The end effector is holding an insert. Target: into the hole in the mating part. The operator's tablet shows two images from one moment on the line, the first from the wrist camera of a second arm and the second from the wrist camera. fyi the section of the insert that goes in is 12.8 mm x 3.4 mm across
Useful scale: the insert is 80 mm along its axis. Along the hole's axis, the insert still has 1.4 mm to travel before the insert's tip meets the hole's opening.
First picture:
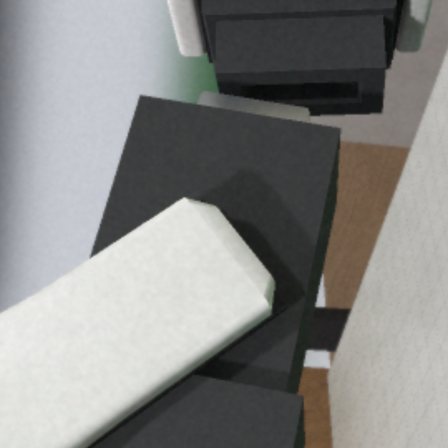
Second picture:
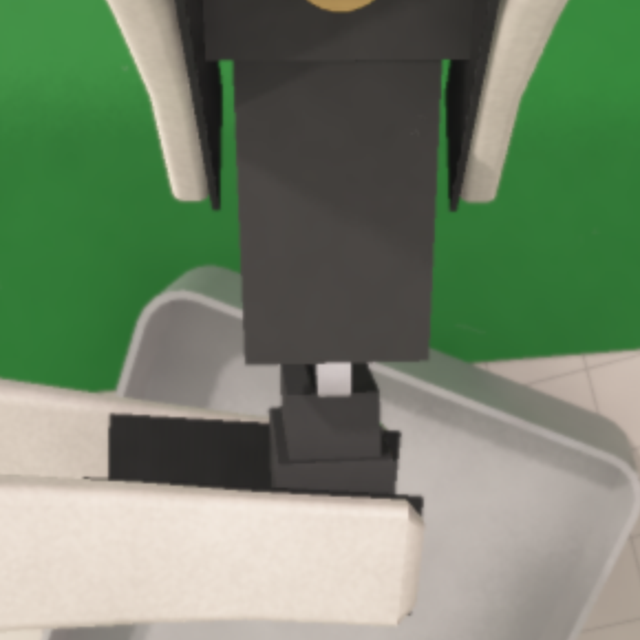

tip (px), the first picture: [256, 106]
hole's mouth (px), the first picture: [301, 94]
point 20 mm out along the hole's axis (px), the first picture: [304, 252]
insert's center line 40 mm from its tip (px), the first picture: [171, 445]
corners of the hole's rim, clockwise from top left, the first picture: [244, 87], [358, 83], [357, 100], [247, 104]
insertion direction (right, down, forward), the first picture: [-0.01, -0.92, 0.39]
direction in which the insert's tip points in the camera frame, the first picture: [0.20, -0.91, 0.37]
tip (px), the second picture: [330, 369]
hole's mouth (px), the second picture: [326, 370]
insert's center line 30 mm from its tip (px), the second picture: [330, 84]
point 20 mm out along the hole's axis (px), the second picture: [322, 187]
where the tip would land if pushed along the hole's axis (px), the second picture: [331, 382]
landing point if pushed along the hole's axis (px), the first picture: [256, 96]

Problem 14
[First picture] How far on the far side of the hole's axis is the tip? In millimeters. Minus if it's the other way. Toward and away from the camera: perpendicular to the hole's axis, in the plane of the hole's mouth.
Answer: 0.4

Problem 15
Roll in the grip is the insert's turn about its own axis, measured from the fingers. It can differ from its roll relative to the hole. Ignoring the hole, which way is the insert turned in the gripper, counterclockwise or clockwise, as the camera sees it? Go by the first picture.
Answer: It's turned counterclockwise in the gripper.

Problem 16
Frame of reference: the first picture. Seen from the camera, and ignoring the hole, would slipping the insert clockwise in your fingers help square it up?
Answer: Yes

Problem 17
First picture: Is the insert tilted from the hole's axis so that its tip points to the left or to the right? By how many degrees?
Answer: right, 12°

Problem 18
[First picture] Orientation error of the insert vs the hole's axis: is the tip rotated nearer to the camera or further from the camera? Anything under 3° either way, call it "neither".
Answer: neither

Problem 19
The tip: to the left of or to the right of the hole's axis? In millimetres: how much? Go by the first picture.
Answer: left, 5.3 mm

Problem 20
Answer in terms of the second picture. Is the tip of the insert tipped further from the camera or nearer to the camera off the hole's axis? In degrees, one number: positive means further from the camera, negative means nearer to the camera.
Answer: 12

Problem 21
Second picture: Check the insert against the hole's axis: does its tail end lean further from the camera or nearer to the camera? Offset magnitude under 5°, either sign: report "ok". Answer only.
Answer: nearer
